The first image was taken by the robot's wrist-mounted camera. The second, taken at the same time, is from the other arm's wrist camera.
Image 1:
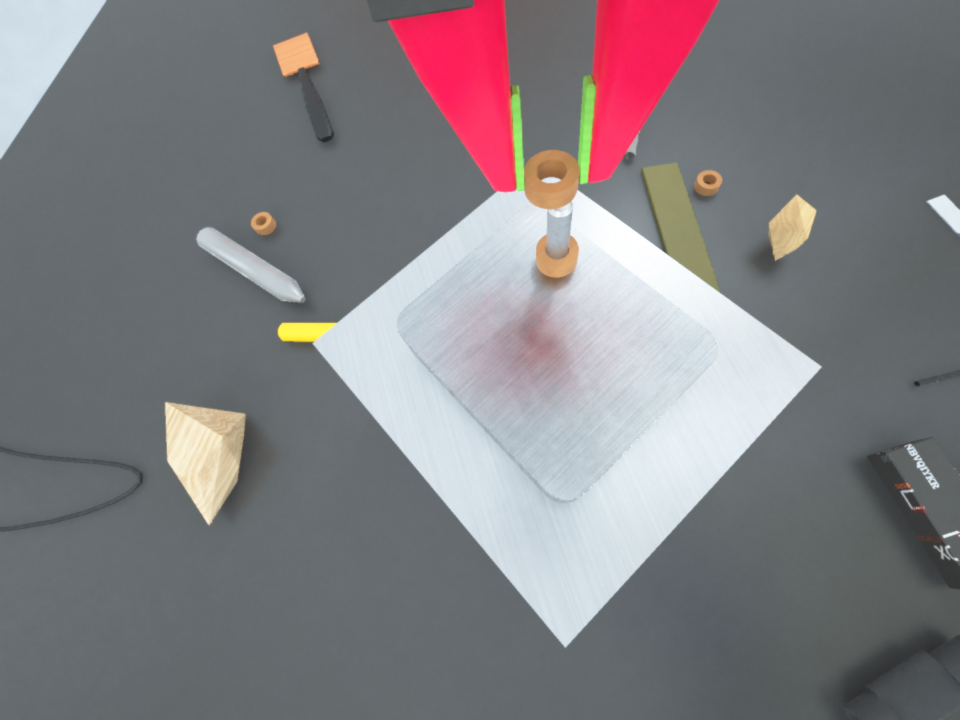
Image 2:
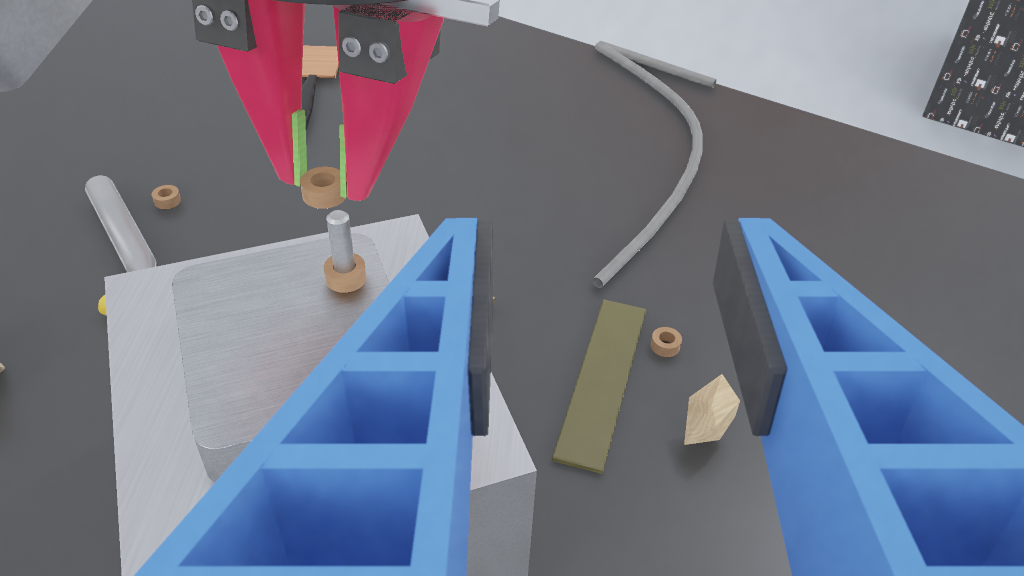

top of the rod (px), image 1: [560, 204]
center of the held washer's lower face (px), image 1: [550, 188]
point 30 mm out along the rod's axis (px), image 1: [566, 114]
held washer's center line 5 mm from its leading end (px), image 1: [551, 175]
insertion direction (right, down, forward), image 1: [0.11, 0.36, 0.93]
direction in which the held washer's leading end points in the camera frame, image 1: [0.11, 0.37, 0.92]
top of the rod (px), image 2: [337, 215]
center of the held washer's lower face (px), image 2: [325, 195]
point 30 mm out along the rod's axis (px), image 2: [326, 138]
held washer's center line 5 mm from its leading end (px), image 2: [323, 183]
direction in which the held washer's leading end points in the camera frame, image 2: [-0.04, 0.73, 0.68]
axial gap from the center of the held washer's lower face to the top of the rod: 7.8 mm
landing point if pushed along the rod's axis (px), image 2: [327, 214]
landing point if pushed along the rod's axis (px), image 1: [550, 207]
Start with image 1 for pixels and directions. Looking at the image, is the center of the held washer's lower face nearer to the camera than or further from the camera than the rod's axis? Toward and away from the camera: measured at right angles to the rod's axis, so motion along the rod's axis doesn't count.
nearer
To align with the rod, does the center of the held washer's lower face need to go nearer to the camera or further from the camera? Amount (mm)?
further, 1.3 mm
